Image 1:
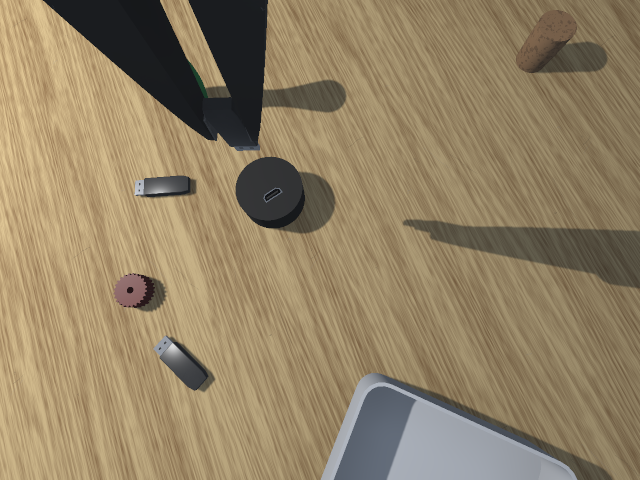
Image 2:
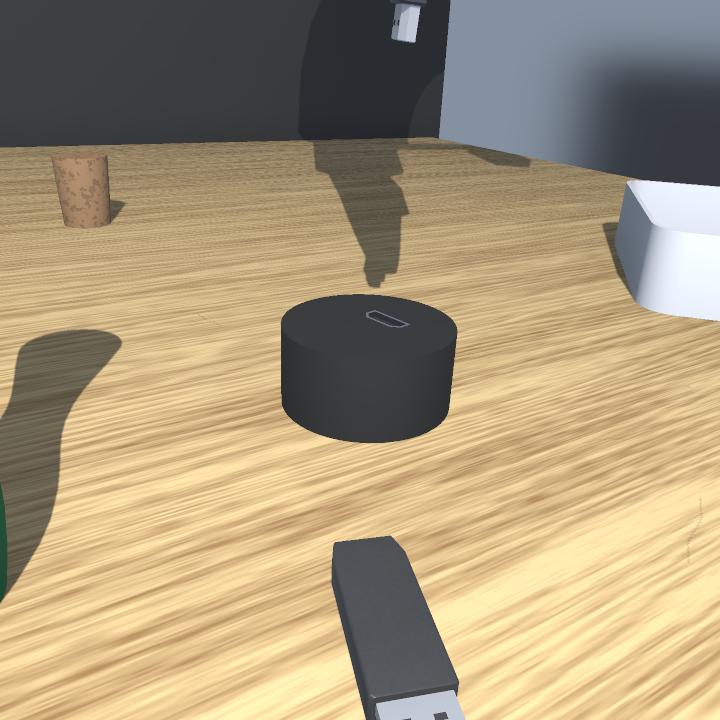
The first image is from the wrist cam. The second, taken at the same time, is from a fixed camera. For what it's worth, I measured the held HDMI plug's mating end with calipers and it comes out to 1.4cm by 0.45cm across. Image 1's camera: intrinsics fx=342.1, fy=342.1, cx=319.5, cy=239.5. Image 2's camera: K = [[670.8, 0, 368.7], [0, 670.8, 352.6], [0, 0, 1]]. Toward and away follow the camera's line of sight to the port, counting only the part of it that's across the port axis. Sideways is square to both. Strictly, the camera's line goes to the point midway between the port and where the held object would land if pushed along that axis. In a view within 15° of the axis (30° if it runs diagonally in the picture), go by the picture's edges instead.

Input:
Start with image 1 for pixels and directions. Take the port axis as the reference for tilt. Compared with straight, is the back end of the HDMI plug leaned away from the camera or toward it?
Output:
Toward the camera
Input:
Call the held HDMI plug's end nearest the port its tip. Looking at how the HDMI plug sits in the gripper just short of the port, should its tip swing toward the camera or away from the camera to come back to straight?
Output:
Its tip should swing 3° toward the camera.
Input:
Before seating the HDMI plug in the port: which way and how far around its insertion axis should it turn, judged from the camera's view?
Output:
counterclockwise 35°
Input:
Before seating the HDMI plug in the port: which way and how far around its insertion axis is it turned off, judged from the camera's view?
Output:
clockwise 35°
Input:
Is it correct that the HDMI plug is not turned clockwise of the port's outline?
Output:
No
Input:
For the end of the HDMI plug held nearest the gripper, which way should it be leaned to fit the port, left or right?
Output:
right
